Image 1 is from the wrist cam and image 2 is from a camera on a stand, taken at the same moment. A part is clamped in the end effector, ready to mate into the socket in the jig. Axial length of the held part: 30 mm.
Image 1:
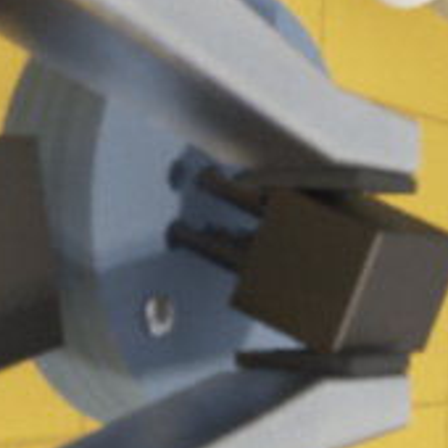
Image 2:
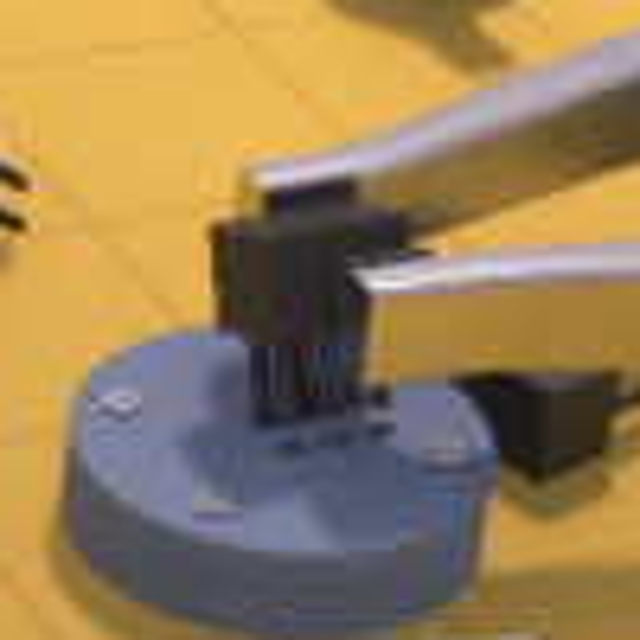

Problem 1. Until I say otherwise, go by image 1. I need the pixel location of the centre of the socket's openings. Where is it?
[213, 209]
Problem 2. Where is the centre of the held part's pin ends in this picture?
[226, 209]
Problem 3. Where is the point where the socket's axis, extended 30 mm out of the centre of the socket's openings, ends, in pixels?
[407, 213]
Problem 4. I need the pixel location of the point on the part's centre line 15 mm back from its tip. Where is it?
[313, 252]
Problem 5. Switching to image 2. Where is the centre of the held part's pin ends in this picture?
[322, 411]
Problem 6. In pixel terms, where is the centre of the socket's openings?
[321, 423]
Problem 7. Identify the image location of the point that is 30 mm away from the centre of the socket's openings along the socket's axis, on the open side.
[343, 251]
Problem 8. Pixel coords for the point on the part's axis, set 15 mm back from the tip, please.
[315, 314]
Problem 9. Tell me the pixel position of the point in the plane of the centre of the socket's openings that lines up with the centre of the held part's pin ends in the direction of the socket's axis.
[321, 423]
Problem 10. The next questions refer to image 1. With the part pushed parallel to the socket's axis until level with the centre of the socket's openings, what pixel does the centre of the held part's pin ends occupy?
[213, 209]
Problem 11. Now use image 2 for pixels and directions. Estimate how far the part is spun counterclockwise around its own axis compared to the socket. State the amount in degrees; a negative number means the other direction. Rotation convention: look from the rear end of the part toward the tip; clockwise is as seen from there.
0
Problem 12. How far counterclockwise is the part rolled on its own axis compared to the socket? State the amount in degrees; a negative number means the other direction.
0
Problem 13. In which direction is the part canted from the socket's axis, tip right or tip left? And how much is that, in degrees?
11 deg right
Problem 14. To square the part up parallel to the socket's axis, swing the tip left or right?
left
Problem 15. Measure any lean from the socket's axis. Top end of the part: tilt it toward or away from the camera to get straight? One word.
toward
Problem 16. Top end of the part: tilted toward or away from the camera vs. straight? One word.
away
